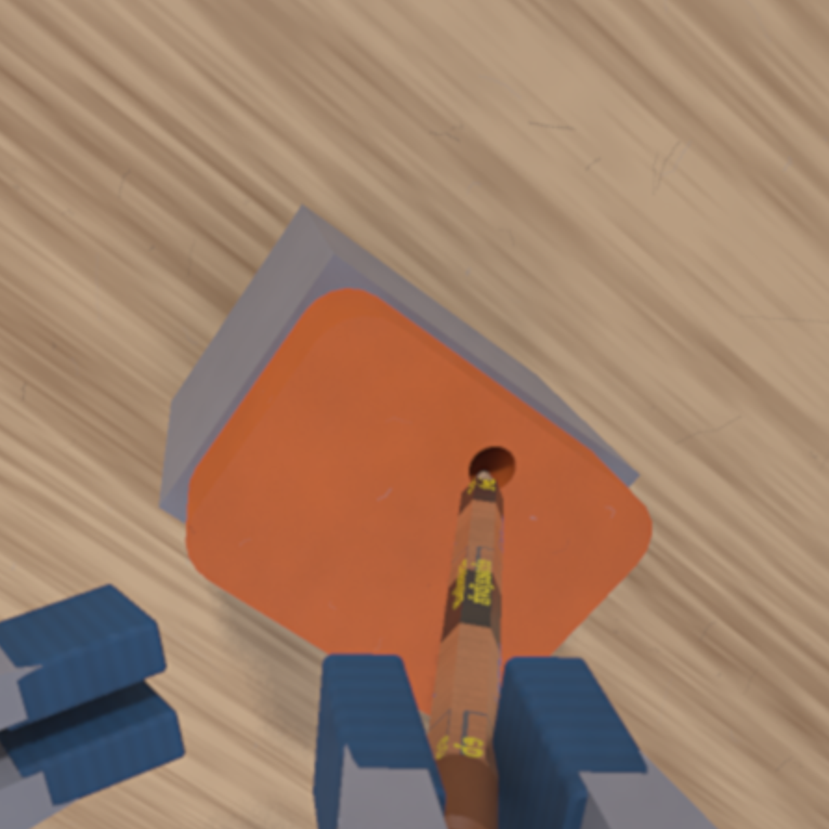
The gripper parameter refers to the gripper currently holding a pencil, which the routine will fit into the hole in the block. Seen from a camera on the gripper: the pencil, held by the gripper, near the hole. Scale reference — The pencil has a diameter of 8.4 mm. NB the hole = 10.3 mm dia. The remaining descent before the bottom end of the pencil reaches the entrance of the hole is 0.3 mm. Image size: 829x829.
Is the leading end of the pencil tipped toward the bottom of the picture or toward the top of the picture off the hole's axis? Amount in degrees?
Down, 3°
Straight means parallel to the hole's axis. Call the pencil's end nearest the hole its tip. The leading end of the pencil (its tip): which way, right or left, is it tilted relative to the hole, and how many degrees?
Right, 14°
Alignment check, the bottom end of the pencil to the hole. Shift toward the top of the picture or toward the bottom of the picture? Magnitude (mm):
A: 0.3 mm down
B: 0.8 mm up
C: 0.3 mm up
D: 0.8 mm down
B
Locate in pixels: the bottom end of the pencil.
(484, 472)
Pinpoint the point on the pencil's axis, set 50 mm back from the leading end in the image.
(478, 548)
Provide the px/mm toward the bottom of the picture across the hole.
4.4
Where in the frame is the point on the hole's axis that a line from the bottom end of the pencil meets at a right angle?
(492, 469)
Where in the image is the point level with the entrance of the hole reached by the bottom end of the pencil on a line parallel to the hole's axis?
(484, 472)
